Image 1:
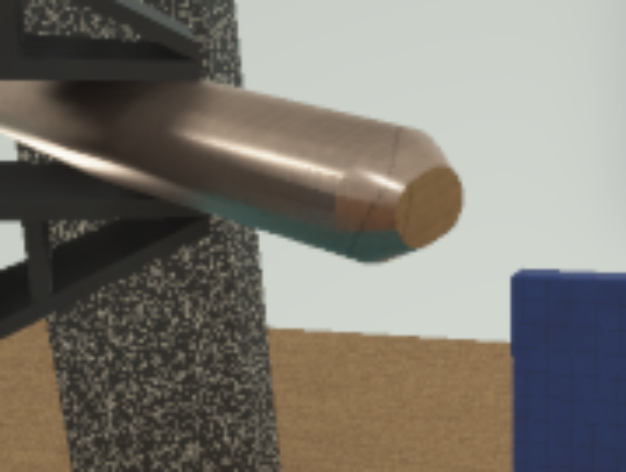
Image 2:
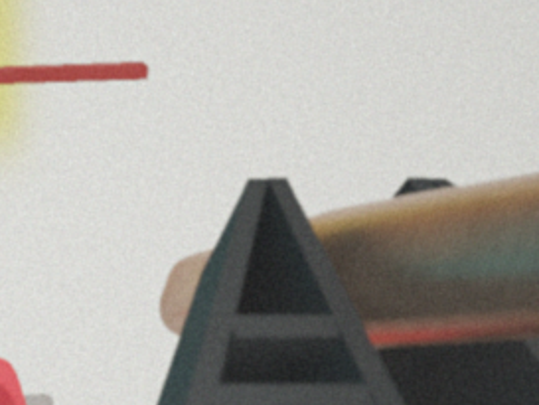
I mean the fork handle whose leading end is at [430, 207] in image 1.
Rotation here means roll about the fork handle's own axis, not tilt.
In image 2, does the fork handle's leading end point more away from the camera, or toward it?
Away
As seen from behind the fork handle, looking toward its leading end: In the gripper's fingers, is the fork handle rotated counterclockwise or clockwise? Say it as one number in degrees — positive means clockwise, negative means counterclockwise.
20
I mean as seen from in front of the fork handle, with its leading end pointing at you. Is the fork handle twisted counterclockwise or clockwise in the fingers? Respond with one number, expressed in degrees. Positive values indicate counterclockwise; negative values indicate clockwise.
20
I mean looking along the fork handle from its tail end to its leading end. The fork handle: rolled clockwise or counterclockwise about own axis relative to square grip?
Clockwise
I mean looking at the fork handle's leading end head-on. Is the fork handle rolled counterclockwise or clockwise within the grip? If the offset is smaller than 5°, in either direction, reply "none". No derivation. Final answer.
Counterclockwise
